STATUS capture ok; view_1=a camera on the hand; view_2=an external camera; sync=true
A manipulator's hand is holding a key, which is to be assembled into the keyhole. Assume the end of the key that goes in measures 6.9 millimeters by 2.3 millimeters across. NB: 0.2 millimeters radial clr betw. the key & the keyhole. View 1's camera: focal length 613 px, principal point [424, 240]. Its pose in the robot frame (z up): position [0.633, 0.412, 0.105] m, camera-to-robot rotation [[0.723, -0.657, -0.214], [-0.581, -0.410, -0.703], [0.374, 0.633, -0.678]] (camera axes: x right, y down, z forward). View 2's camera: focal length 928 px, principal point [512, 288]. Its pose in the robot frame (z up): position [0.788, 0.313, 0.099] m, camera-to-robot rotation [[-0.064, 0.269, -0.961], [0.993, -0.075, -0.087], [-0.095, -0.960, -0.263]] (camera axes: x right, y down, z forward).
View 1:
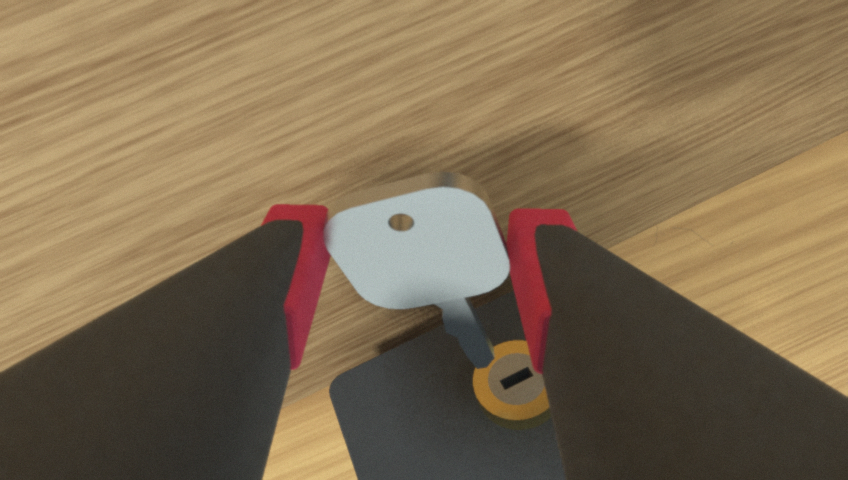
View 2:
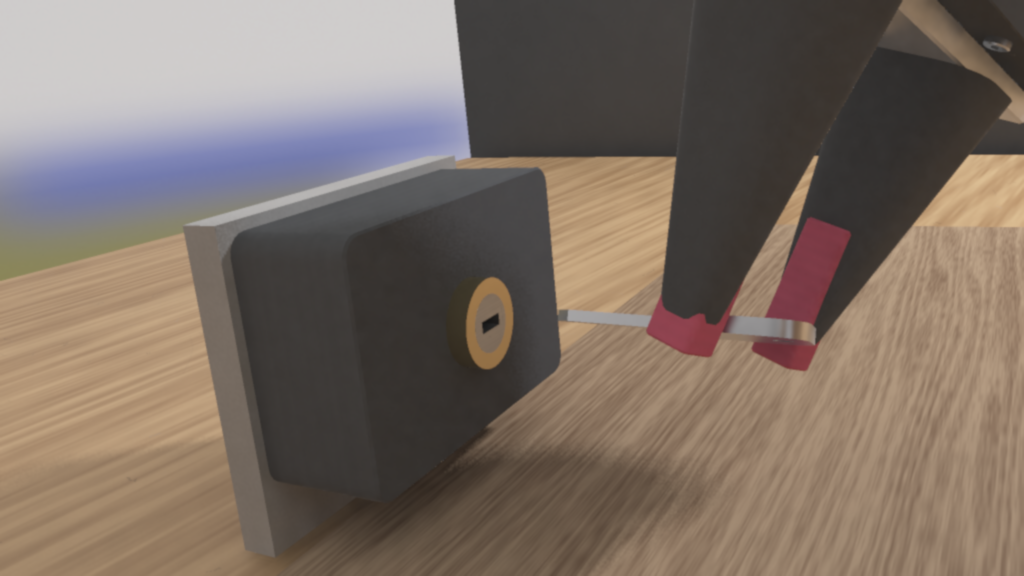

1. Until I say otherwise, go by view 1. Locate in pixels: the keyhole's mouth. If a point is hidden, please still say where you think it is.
[516, 378]
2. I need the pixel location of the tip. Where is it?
[481, 363]
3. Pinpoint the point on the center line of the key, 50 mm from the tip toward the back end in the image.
[393, 199]
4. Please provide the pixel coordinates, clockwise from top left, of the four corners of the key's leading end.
[476, 359], [486, 357], [486, 367], [477, 369]
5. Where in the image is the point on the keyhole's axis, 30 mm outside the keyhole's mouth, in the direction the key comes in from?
[499, 301]
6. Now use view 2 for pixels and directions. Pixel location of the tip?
[559, 315]
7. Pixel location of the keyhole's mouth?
[490, 323]
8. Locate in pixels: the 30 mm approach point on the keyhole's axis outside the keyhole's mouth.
[619, 333]
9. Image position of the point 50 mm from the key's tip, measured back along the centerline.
[802, 334]
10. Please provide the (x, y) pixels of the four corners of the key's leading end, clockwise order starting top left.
[558, 309], [561, 310], [560, 321], [557, 320]
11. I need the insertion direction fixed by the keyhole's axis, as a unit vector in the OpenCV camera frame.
[-0.87, -0.05, 0.49]
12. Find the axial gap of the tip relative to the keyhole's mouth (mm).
13.4 mm
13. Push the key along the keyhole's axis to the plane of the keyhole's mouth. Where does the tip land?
[505, 311]
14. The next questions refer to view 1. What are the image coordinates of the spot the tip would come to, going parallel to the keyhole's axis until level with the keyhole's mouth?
[490, 393]
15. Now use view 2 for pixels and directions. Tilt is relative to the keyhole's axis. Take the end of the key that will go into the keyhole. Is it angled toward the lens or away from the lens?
Toward the lens
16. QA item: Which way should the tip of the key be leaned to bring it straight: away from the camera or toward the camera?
The tip should be leaned 7° away from the camera.
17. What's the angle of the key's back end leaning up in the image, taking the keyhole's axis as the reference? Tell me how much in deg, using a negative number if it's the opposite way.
0
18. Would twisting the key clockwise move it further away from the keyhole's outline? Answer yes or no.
Yes
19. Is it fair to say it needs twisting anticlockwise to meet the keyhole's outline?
Yes
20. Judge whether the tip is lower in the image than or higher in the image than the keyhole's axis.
higher
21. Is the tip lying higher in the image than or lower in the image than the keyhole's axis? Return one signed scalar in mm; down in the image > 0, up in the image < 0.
-2.7
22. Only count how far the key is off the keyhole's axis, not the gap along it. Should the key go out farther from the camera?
No
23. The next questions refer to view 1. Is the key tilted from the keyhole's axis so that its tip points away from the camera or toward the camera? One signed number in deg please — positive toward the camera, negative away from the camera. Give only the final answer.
1
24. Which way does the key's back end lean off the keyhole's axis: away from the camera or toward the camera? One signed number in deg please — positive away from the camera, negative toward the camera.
1
